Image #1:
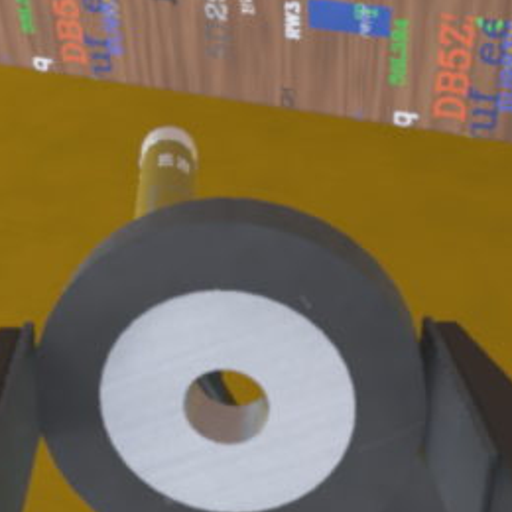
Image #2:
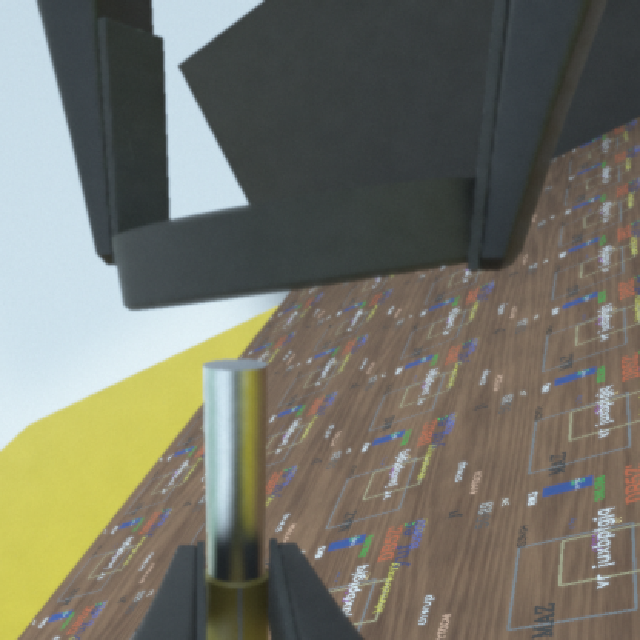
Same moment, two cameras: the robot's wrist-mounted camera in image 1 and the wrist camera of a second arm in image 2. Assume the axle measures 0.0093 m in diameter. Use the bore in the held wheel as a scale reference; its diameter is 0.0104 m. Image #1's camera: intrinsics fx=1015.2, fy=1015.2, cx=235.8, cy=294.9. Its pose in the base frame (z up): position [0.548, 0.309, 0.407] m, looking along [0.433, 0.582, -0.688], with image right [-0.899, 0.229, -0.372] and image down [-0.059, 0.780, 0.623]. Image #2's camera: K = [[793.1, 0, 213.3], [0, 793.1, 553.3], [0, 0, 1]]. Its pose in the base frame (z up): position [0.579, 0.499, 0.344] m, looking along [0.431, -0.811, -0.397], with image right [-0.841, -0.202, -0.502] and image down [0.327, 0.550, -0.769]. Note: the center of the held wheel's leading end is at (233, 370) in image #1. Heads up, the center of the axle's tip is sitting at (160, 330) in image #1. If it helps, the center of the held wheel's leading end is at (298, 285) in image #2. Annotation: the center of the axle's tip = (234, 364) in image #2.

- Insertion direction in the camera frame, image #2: [0.02, 0.92, 0.40]
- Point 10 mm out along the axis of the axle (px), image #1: (159, 367)
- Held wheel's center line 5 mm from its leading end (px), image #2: (294, 246)
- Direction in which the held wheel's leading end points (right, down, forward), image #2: [0.14, 0.94, 0.32]

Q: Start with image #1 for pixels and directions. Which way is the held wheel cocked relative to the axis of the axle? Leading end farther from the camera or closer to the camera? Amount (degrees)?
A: 1 degree farther
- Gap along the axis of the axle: 11 mm
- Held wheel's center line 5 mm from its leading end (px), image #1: (229, 390)

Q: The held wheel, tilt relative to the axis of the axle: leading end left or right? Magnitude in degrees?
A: 8 degrees right

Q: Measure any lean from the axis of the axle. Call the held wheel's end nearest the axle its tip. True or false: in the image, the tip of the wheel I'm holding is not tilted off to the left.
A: True
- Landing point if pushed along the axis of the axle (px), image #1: (230, 330)
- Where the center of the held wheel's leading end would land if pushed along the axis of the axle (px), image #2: (296, 369)

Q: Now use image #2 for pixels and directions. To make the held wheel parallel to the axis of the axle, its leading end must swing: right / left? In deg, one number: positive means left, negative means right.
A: 7

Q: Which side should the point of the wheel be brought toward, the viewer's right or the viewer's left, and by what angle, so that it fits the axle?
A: The viewer's left, 7°
